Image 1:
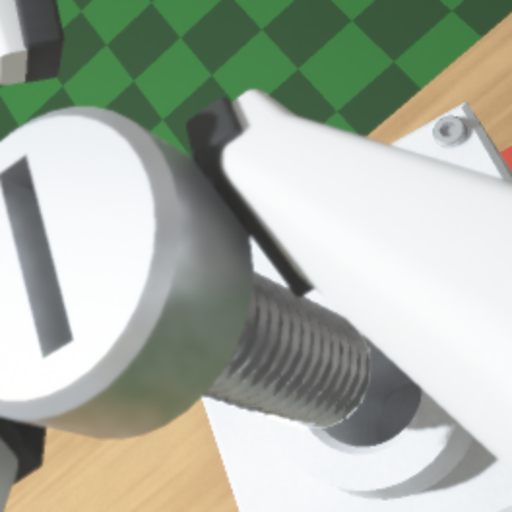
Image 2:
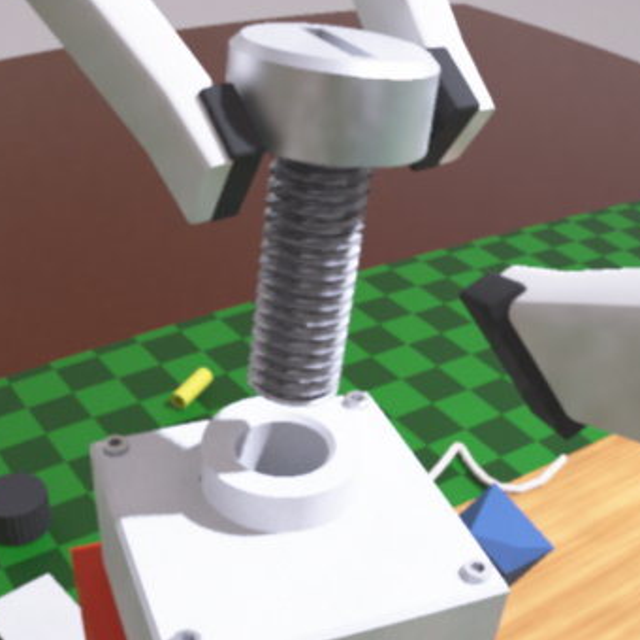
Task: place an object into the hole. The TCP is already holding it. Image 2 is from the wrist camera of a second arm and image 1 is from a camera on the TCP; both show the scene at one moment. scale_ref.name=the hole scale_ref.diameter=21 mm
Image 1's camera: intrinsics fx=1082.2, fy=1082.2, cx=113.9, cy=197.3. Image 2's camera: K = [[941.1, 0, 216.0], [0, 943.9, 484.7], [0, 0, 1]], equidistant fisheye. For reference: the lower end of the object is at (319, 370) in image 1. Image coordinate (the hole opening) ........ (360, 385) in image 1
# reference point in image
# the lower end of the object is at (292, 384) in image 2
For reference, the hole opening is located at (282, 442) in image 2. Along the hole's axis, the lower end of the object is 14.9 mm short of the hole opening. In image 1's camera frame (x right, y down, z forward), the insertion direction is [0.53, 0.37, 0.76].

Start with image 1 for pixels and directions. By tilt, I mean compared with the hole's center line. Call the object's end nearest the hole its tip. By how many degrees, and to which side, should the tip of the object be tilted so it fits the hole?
5° to the left

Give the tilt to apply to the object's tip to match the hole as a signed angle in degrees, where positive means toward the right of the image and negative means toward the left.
-5°
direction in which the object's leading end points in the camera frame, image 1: [0.60, 0.31, 0.74]
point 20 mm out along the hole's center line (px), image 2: (285, 366)
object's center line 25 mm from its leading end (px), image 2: (306, 277)
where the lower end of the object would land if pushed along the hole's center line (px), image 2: (289, 440)

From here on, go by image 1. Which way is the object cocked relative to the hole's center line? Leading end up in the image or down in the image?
up

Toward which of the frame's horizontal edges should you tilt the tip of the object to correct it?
Toward the bottom edge
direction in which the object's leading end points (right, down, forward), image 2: [-0.07, 0.79, 0.61]

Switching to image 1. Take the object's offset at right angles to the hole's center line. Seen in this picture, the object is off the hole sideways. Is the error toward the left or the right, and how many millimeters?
Toward the left, 1.7 mm
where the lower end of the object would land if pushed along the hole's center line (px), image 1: (351, 391)
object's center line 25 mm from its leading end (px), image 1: (242, 338)
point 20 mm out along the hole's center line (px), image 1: (316, 356)

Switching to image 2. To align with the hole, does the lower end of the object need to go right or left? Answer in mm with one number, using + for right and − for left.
-1.6

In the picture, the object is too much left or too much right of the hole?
Too much right

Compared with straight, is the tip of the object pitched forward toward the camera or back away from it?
The tip is pitched forward toward the camera.
